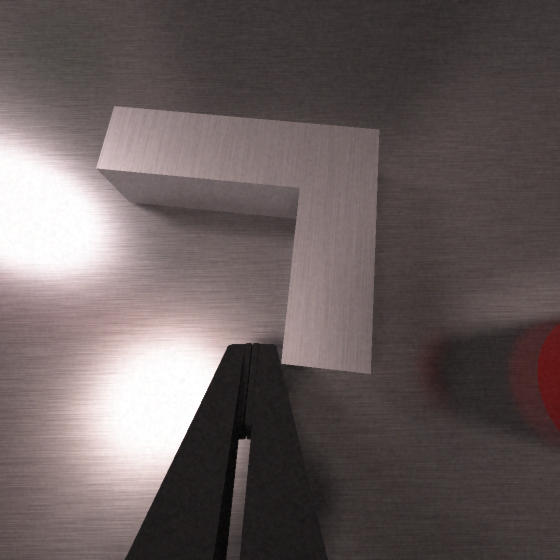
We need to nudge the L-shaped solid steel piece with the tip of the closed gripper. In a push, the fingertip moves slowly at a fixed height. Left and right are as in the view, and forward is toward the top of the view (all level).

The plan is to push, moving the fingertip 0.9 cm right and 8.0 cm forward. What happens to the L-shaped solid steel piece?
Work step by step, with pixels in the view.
The push goes from (253, 350) to (279, 151).
In the view, it goes mostly up.
The center of mass is at (273, 208). Projected to the push's height, it's at (272, 204).
The push's line passes through the center of mass.
Pushing up, through the center of mass, slides it with almost no turn.
Answer: It slides along with almost no turn.

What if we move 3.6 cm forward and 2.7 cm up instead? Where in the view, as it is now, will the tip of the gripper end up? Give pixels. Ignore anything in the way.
(245, 222)
